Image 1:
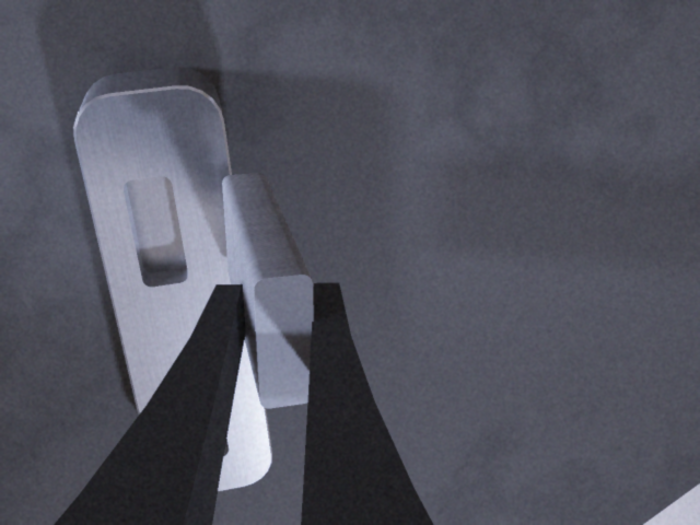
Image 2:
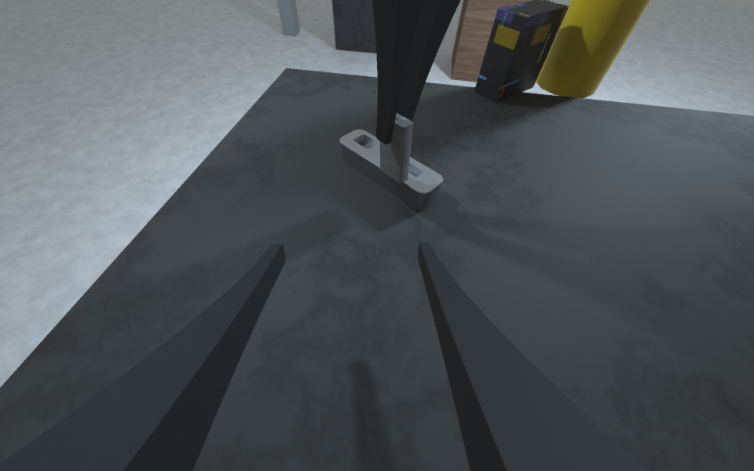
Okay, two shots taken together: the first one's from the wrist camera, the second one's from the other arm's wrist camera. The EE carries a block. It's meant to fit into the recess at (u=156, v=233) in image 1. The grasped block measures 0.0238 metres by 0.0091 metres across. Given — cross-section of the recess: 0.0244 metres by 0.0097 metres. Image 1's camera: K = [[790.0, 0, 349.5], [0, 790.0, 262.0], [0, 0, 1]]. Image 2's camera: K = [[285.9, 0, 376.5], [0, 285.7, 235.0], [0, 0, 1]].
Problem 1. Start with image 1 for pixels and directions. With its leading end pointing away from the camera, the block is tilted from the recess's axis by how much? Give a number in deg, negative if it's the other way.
-1
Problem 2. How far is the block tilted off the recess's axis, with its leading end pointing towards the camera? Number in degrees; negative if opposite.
1
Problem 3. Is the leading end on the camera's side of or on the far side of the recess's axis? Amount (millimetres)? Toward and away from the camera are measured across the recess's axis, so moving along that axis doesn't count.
1.4 mm to the camera's side
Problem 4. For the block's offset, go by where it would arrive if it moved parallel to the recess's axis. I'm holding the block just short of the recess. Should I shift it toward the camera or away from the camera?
I should shift it away from the camera.
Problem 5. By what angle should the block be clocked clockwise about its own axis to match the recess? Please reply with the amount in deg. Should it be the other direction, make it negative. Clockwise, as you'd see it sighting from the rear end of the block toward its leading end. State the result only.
-4
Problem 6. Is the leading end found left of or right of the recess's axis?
Right
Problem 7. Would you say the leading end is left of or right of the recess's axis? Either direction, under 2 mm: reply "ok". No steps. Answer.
Right
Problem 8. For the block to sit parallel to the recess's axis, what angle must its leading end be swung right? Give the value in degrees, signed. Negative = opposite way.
3
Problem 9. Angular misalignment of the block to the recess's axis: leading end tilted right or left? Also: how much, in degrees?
3° left
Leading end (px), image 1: [247, 228]
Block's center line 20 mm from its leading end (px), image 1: [261, 270]
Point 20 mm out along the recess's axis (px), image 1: [154, 274]
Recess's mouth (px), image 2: [408, 167]
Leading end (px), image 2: [393, 173]
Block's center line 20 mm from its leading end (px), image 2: [394, 152]
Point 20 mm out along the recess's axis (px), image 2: [411, 146]
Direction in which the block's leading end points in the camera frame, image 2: [0.02, 0.61, 0.79]
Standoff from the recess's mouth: 4.2 mm
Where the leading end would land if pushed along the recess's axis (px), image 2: [393, 178]
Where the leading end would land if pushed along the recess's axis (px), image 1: [245, 220]
